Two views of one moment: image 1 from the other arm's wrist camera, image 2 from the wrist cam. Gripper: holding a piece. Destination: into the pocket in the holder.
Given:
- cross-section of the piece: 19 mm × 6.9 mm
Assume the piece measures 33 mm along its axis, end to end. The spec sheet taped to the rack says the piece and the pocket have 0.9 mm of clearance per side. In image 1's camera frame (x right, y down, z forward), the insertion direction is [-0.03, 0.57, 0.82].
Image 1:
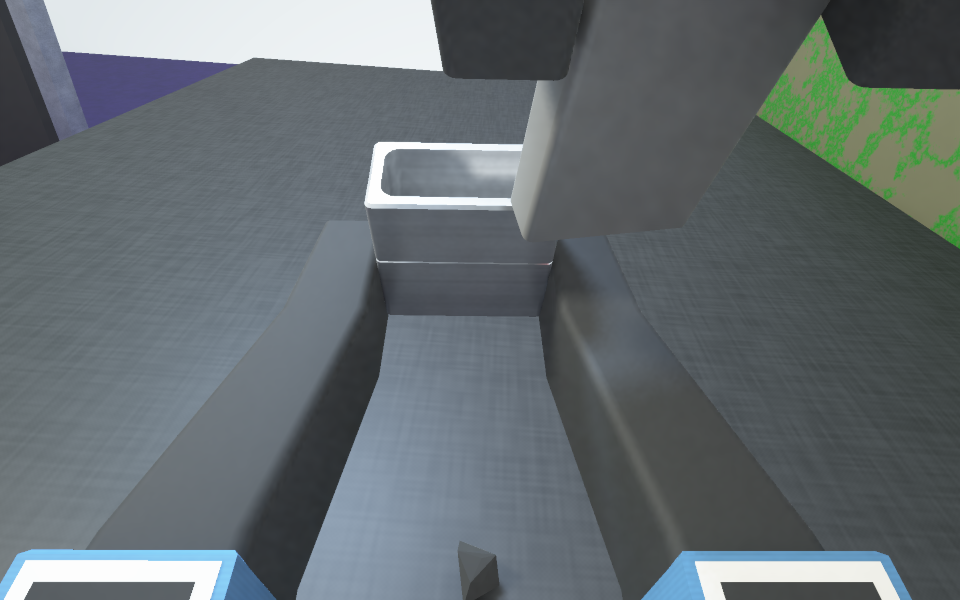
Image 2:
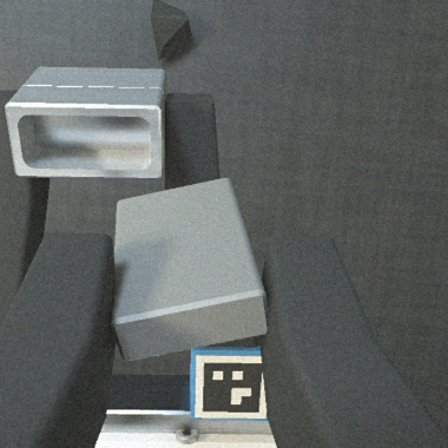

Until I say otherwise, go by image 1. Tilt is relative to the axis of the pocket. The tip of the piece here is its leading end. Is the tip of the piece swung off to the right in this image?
No.
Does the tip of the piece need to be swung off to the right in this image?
Yes.
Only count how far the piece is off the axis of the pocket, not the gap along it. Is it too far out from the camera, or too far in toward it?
Too far in toward the camera, 7.0 mm.
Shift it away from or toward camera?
Away
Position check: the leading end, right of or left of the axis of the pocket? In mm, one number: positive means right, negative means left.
16.0
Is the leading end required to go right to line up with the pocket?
No
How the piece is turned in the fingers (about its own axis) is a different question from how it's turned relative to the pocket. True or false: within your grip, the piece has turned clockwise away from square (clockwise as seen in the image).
False
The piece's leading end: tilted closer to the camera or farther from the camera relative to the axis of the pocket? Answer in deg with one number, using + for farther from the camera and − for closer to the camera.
0.4
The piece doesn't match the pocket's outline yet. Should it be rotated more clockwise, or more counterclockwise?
It should be rotated more clockwise.
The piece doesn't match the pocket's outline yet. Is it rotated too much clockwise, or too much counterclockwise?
It's rotated too much counterclockwise.
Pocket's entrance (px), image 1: (465, 172)
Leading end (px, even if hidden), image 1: (596, 214)
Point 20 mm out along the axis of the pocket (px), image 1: (468, 9)
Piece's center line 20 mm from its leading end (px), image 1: (671, 42)
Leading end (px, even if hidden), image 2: (176, 206)
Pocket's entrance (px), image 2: (85, 143)
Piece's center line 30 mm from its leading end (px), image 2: (190, 312)
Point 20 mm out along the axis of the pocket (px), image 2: (63, 194)
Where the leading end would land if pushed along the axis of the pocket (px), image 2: (177, 199)
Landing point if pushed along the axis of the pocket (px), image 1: (591, 230)
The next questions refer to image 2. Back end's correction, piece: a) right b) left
b
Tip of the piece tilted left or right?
Left
